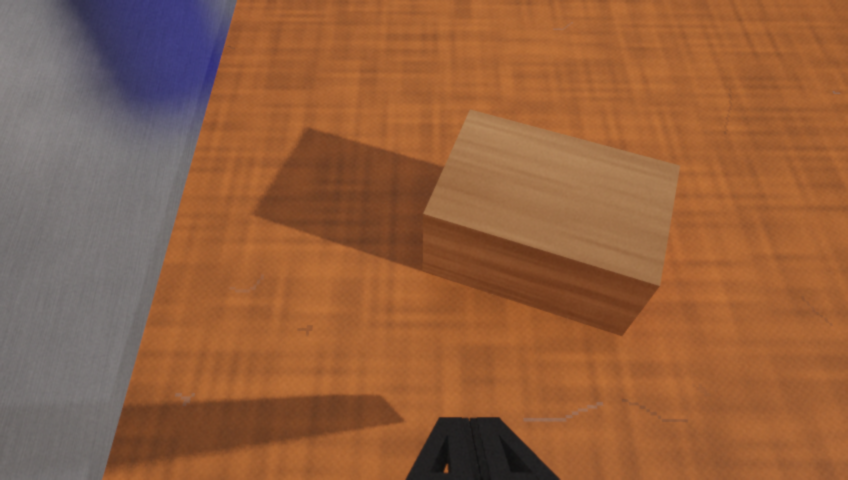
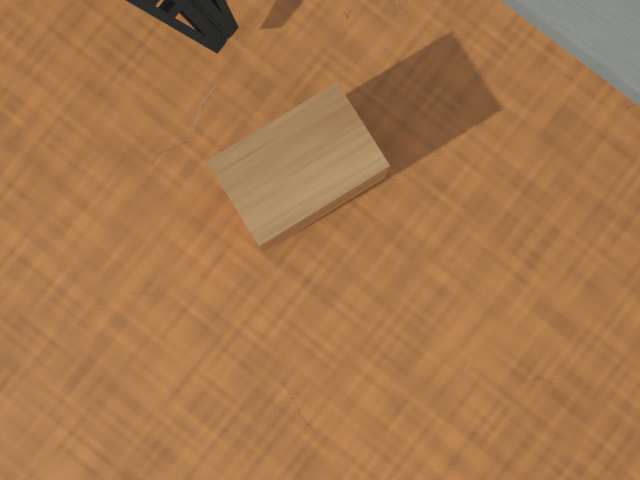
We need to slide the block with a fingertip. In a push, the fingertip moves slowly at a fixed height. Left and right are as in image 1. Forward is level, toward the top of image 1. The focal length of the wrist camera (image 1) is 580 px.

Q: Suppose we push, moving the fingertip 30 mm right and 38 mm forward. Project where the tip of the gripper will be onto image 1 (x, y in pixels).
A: (588, 265)

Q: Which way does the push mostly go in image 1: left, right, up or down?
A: up

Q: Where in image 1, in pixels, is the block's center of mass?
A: (545, 221)

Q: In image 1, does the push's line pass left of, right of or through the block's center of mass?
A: Right of it

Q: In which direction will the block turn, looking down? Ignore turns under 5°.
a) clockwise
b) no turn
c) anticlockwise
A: c

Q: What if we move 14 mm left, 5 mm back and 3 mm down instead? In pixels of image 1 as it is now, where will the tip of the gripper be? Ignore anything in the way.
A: (397, 460)

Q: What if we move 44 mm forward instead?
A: (461, 244)

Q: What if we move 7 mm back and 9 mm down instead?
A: (467, 476)
